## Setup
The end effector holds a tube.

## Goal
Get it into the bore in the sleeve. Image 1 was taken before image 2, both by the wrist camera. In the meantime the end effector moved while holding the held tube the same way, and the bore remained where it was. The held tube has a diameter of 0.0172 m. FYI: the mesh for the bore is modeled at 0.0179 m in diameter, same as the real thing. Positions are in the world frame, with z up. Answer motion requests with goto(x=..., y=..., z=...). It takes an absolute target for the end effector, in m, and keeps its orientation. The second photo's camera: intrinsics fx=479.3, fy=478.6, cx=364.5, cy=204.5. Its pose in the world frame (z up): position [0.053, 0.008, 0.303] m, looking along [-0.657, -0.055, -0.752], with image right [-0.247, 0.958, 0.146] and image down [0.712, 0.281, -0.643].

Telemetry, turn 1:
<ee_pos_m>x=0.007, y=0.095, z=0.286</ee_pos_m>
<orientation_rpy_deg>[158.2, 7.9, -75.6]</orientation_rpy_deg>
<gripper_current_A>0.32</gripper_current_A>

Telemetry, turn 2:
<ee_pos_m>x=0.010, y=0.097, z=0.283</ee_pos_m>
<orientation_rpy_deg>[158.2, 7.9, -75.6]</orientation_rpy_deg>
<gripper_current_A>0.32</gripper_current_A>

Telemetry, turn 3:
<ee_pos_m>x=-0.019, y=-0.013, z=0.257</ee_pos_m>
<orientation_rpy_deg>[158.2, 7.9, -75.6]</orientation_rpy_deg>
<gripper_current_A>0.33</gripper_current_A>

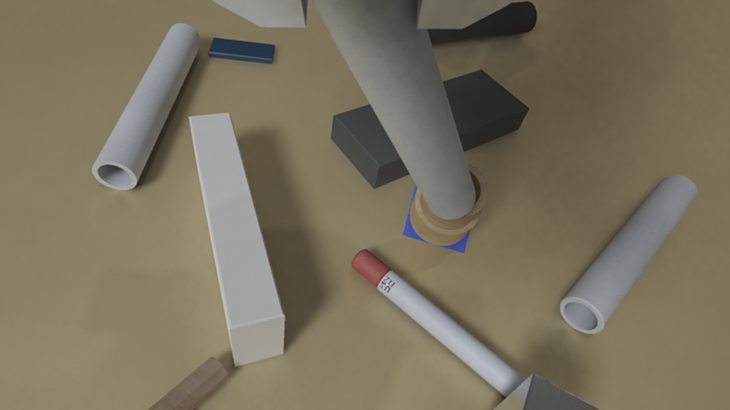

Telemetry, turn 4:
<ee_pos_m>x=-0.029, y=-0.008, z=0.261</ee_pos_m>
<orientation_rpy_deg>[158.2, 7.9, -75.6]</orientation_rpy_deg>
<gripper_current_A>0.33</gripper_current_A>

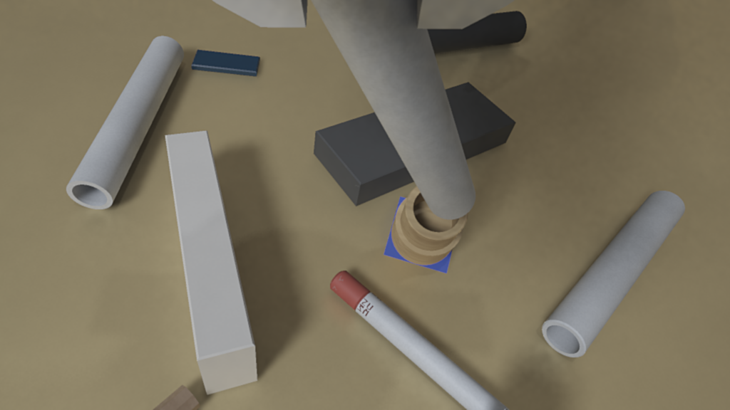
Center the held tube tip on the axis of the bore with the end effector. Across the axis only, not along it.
goto(x=-0.027, y=-0.011, z=0.260)

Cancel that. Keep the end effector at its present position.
goto(x=-0.029, y=-0.008, z=0.261)

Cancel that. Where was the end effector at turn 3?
x=-0.019, y=-0.013, z=0.257
